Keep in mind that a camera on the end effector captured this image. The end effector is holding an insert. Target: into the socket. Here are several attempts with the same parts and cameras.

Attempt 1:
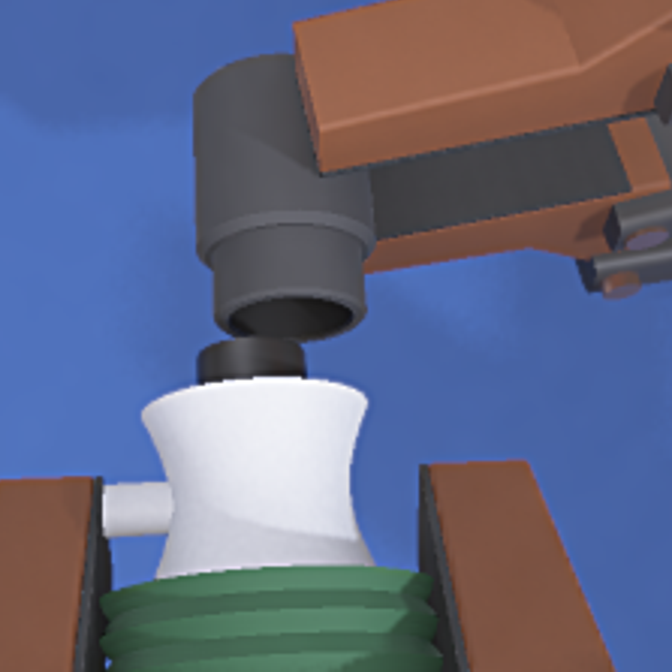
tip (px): [250, 352]
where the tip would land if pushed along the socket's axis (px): [248, 322]
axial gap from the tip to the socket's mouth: 3 mm

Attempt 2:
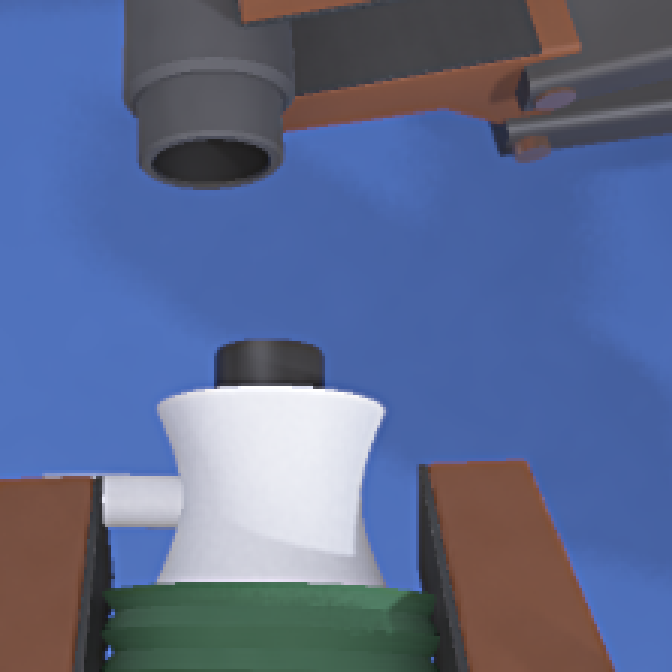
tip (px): [269, 351]
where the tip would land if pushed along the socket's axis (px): [260, 169]
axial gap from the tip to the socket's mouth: 18 mm

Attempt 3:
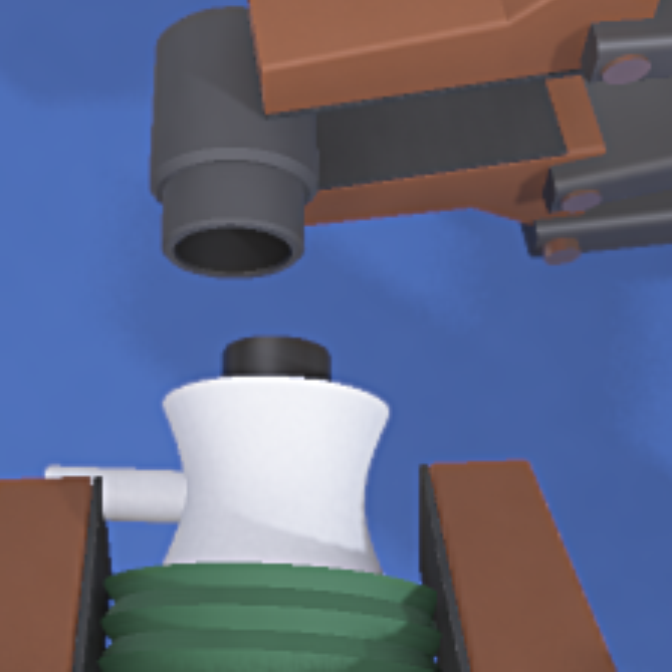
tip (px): [276, 352]
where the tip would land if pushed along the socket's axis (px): [275, 238]
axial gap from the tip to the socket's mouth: 11 mm

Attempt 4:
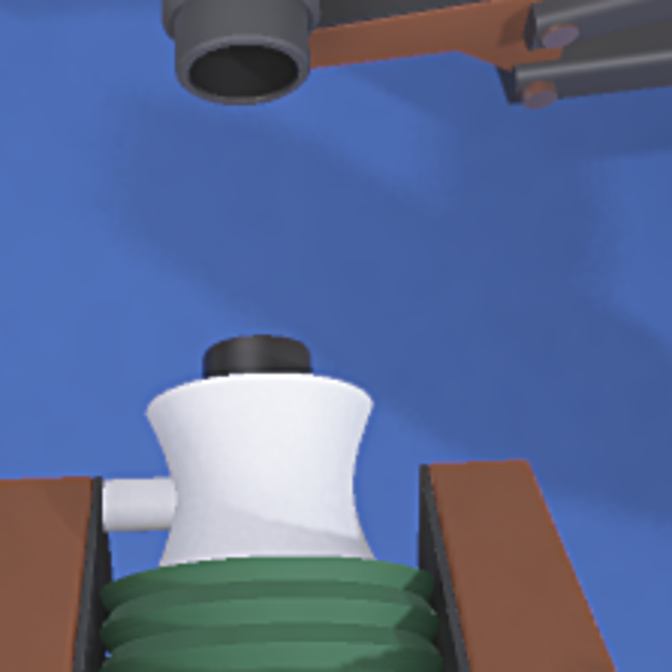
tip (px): [256, 353]
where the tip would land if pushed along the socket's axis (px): [243, 74]
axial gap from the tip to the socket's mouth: 30 mm

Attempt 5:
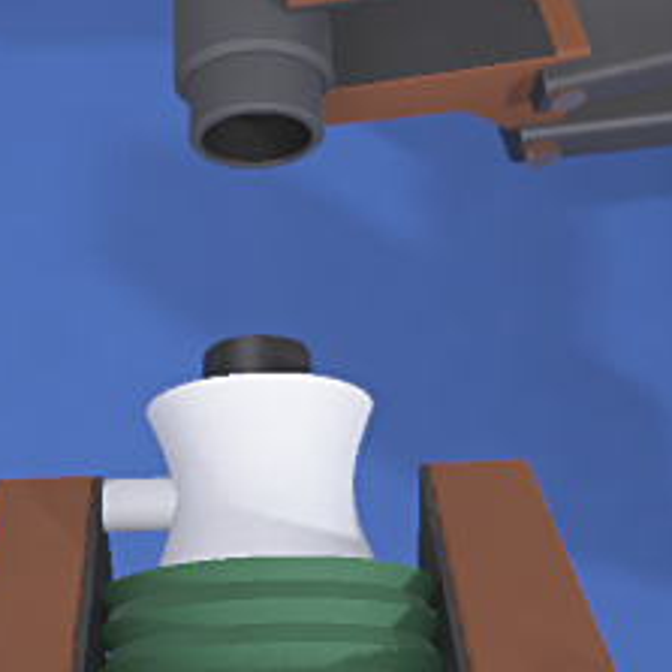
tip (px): [256, 353]
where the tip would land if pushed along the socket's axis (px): [245, 125]
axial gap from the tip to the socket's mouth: 24 mm

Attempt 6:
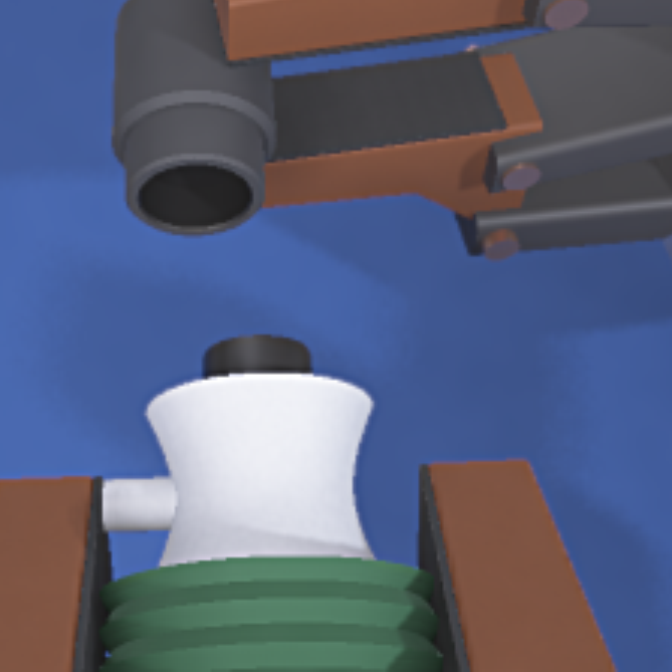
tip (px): [256, 353]
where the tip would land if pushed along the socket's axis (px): [247, 197]
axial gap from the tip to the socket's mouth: 17 mm

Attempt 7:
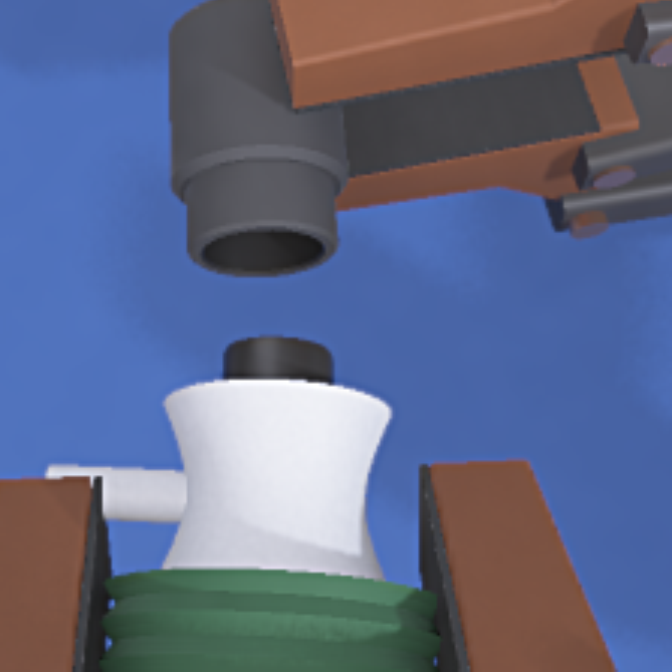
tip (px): [278, 352]
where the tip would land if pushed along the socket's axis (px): [273, 259]
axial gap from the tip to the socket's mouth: 9 mm
